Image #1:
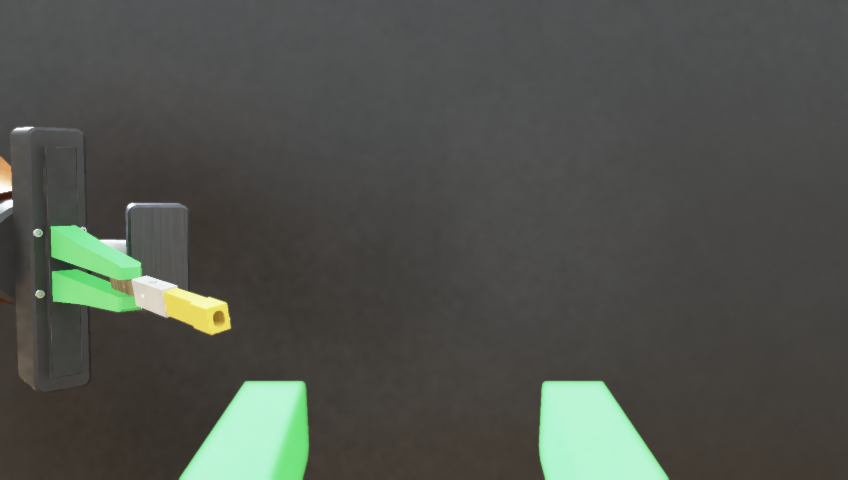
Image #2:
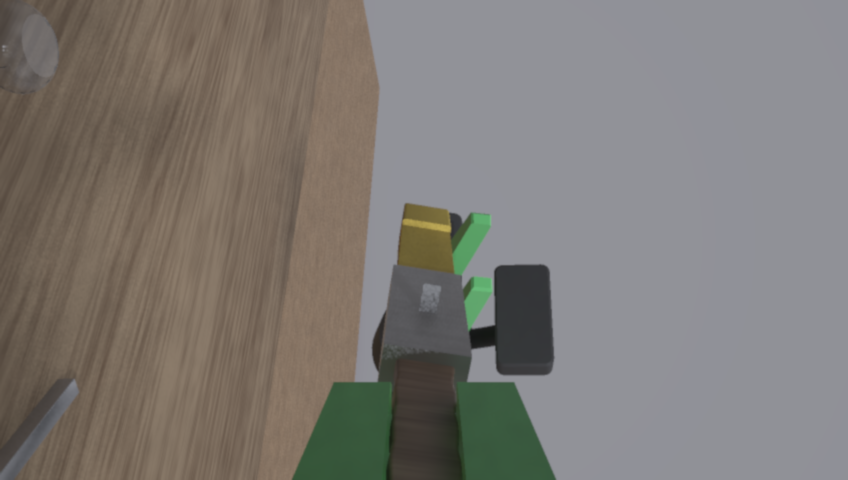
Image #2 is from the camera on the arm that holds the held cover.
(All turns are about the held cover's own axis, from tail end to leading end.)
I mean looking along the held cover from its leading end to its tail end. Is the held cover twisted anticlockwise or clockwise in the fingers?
anticlockwise

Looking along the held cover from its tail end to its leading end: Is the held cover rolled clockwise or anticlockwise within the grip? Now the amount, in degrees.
9° clockwise

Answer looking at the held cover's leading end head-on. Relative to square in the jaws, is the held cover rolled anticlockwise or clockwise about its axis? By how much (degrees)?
9° anticlockwise

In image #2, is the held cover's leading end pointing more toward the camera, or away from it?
away
